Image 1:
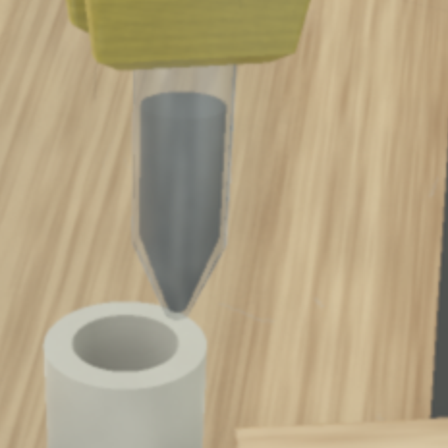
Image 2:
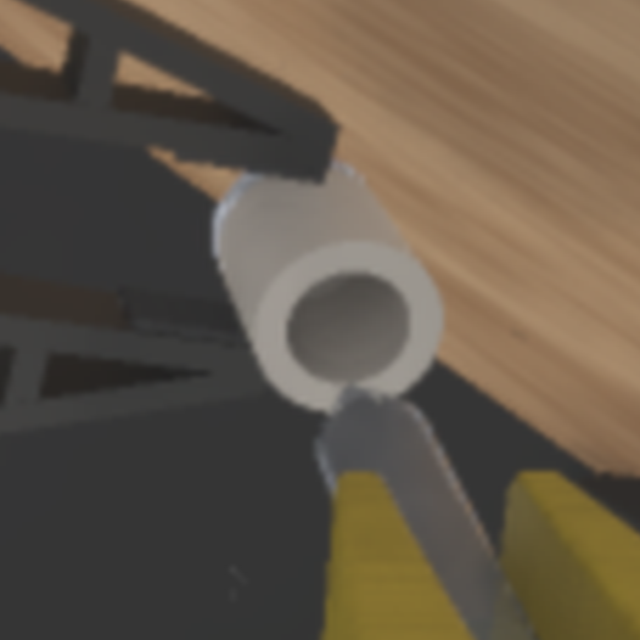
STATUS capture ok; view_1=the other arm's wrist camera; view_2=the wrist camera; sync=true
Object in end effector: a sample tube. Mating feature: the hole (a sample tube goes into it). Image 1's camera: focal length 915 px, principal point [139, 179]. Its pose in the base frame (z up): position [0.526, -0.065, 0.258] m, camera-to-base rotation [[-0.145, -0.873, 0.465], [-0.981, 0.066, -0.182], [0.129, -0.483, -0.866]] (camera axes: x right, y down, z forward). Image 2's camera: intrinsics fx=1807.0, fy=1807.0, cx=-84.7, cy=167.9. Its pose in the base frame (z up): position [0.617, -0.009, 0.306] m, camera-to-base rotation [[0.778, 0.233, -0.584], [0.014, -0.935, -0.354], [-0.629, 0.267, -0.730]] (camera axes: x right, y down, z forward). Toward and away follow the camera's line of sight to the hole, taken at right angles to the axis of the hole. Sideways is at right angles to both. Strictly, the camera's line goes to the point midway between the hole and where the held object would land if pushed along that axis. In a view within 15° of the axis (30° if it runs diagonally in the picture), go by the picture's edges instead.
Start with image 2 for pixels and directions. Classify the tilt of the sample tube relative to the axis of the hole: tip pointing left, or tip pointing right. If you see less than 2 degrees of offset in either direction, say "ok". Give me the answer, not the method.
ok

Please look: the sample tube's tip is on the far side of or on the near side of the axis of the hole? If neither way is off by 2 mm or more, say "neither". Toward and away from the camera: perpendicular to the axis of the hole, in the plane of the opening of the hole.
far side

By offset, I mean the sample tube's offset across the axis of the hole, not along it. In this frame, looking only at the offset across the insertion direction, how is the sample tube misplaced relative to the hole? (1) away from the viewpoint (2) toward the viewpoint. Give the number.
1

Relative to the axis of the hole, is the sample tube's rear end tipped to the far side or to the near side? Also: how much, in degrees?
near side, 1 degree

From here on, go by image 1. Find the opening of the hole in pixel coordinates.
[125, 341]

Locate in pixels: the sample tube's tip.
[176, 314]

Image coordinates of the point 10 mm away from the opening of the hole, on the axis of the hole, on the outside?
[125, 256]

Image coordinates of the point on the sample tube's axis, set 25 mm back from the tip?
[184, 86]

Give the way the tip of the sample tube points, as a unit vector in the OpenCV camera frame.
[-0.01, 0.92, 0.39]

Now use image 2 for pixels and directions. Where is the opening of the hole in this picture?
[348, 328]

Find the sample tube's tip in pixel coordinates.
[352, 396]

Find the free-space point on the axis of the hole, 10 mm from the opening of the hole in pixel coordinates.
[376, 379]

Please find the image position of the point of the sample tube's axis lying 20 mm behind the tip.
[405, 515]

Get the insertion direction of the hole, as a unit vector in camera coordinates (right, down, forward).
[-0.01, -0.35, 0.94]

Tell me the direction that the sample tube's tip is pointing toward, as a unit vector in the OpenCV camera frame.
[0.02, -0.35, 0.94]

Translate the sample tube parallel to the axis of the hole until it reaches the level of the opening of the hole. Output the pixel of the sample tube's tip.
[345, 383]

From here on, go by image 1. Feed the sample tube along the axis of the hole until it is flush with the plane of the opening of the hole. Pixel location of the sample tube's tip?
[176, 335]

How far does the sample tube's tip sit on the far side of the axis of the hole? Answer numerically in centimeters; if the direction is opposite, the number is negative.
0.15
